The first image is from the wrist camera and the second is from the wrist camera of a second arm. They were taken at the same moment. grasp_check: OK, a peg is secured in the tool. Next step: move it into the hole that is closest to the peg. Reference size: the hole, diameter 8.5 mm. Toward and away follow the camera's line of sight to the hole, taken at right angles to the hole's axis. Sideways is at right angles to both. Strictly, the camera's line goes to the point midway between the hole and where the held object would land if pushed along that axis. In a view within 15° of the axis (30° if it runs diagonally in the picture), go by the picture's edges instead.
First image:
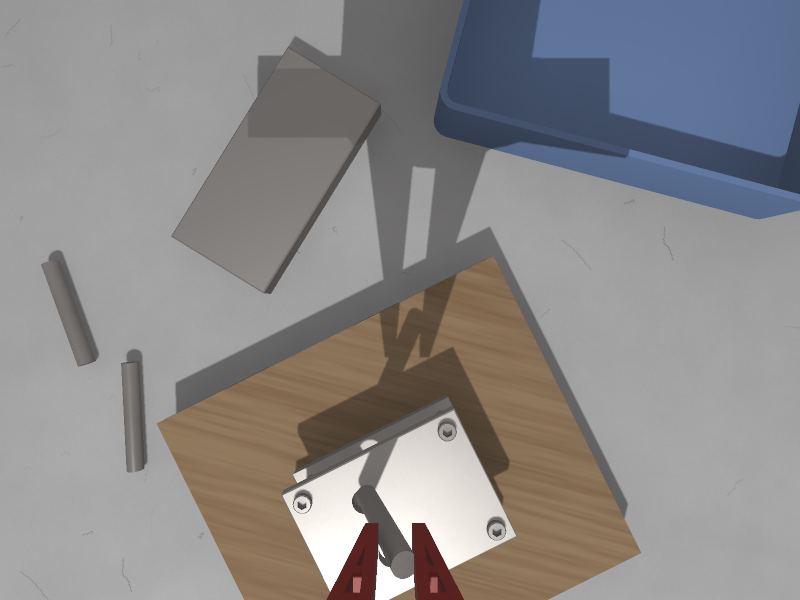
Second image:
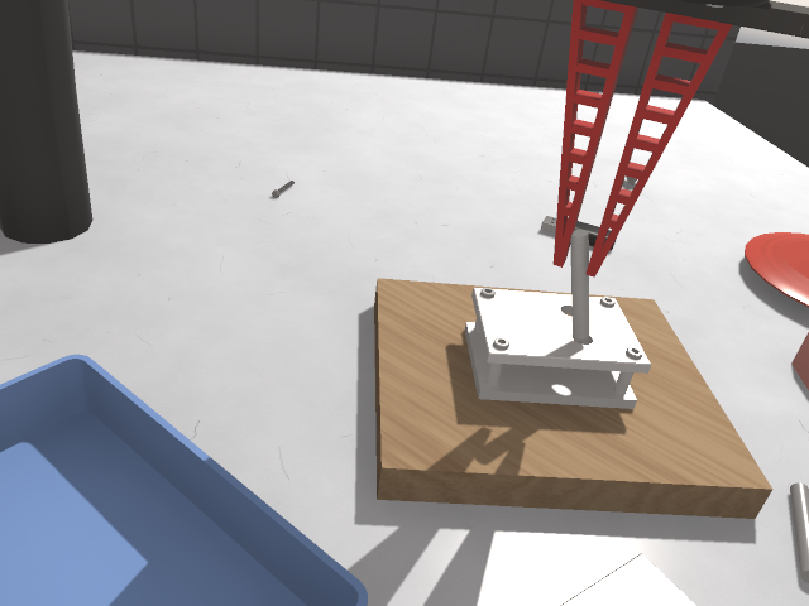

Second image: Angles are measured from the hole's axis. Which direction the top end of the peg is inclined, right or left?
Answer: It is inclined to the left.
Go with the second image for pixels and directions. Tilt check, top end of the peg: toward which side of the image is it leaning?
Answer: Left
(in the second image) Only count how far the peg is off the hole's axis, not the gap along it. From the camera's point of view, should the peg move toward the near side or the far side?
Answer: Toward the far side.
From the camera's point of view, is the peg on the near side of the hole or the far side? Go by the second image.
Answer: The near side.
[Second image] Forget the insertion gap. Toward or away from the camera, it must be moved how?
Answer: Away from the camera
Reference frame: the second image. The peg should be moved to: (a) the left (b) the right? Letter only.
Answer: b
